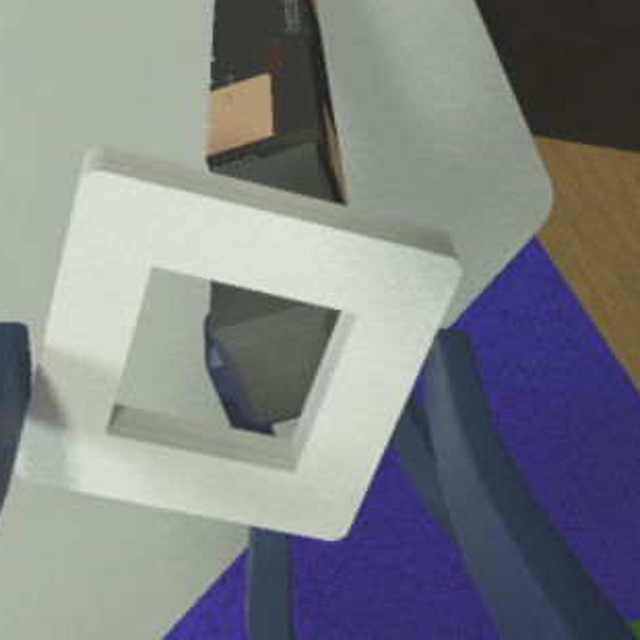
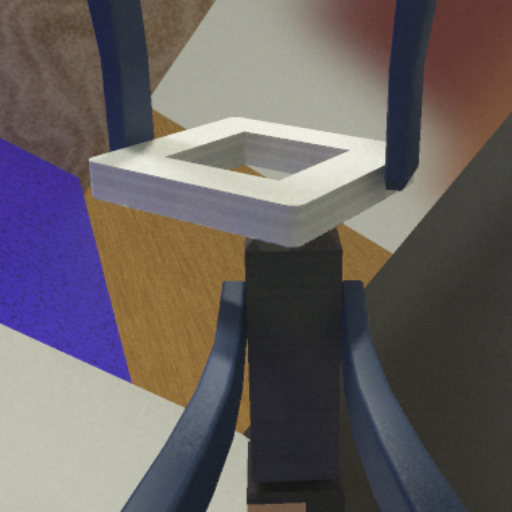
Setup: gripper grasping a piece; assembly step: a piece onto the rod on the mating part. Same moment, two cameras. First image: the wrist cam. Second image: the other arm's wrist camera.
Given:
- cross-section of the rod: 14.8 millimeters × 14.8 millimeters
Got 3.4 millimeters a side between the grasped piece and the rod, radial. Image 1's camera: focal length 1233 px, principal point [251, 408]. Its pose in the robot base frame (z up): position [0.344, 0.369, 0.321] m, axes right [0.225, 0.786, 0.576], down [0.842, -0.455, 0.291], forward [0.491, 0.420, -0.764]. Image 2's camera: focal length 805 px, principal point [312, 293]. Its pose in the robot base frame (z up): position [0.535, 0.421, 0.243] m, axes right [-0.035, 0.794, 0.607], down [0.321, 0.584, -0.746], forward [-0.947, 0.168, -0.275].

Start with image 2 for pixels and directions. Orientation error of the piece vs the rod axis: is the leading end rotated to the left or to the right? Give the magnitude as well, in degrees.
Left, 1 degree
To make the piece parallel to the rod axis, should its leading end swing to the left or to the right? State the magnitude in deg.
Right, 1 degree
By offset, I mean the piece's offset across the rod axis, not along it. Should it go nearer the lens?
Yes
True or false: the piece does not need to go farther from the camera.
True
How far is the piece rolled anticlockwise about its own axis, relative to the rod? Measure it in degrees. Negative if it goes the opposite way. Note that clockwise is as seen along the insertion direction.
-35
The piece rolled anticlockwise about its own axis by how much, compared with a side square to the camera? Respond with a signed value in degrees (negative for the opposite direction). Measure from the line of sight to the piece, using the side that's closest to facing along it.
-35
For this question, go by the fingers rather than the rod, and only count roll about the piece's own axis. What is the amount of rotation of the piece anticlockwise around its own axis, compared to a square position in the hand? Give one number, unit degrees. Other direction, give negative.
-15
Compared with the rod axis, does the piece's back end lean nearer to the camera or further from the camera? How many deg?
Nearer, 1 degree
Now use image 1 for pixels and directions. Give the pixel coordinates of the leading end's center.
[226, 344]
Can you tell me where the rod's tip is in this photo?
[290, 375]
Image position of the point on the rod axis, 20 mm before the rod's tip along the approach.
[297, 486]
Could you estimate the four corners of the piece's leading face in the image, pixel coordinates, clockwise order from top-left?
[88, 140], [457, 233], [338, 509], [18, 445]
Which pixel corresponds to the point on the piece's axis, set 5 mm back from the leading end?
[227, 370]
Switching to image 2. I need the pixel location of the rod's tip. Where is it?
[291, 222]
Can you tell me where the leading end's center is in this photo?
[259, 189]
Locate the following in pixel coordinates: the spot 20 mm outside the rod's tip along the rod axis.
[290, 93]
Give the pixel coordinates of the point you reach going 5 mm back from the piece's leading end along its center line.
[259, 159]
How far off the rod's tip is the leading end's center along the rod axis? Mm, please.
2.9 mm
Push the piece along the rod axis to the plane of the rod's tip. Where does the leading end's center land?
[260, 206]
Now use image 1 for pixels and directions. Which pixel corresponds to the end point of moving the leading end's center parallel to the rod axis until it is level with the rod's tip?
[226, 330]
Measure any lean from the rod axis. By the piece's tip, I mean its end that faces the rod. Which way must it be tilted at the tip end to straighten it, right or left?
right
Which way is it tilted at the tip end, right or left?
left
